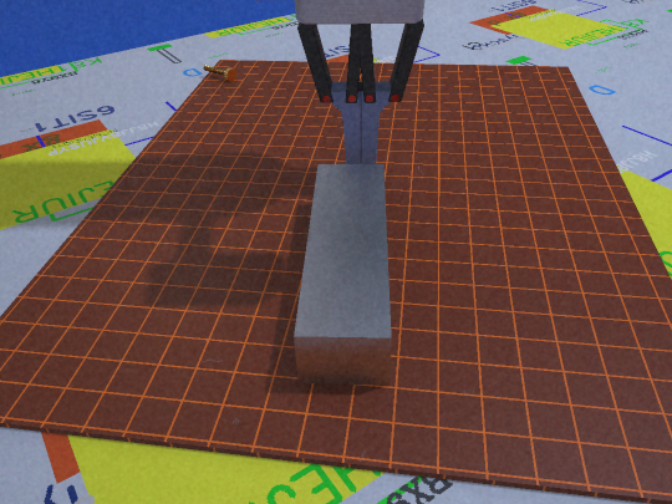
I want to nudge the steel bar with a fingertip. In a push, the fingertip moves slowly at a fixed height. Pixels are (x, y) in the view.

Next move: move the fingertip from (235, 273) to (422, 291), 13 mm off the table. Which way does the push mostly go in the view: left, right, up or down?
right

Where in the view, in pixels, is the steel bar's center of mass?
(347, 256)

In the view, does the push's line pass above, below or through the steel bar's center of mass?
Below it

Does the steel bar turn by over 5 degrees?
Yes.
